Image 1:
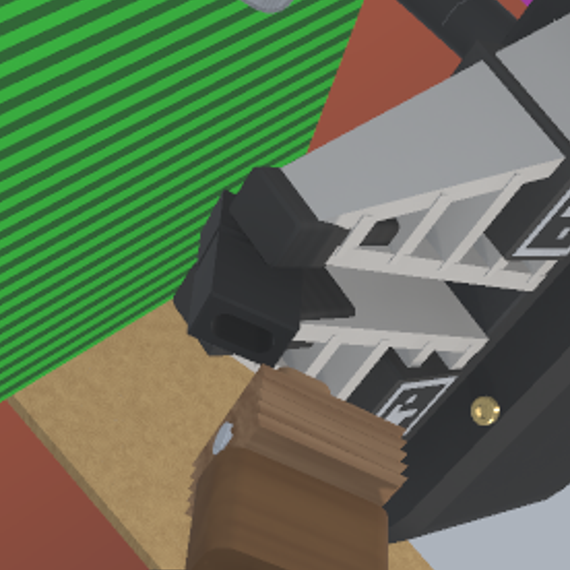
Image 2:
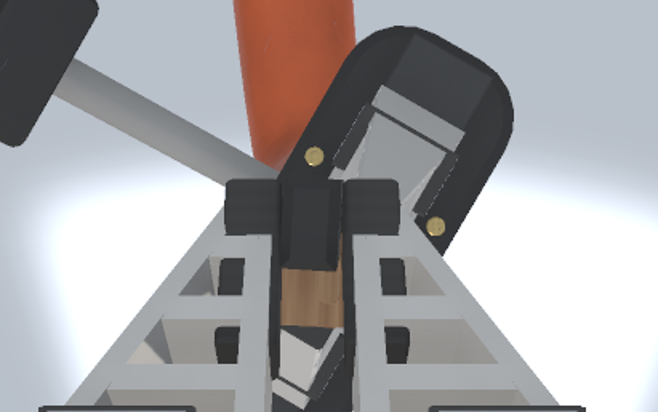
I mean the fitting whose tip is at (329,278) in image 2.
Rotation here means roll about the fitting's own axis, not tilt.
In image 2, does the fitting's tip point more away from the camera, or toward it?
Toward
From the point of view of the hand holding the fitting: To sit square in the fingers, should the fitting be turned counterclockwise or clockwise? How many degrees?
28 deg counterclockwise
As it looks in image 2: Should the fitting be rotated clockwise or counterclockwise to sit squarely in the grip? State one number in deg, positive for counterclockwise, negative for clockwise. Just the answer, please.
-28
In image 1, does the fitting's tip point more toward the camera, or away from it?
Away
